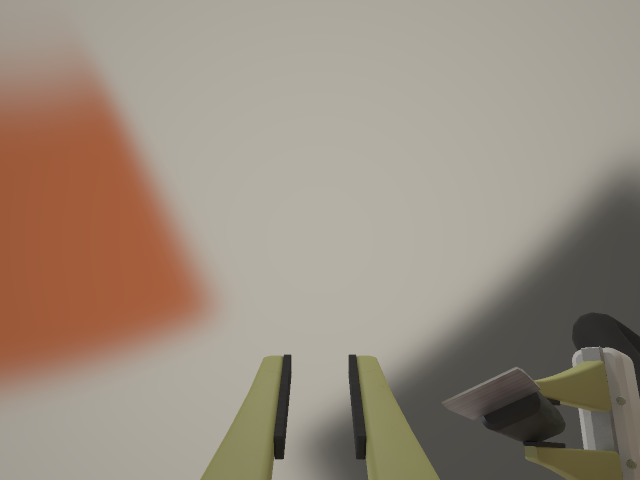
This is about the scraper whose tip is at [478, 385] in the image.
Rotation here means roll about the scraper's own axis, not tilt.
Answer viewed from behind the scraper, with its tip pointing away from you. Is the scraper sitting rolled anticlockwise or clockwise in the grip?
Clockwise
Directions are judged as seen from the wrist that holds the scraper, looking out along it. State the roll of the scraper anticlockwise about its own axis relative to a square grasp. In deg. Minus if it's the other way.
-25
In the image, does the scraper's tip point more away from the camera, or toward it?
Toward
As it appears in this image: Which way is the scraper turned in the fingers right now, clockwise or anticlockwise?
Anticlockwise
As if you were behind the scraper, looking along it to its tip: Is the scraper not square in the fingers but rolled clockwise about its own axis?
Yes
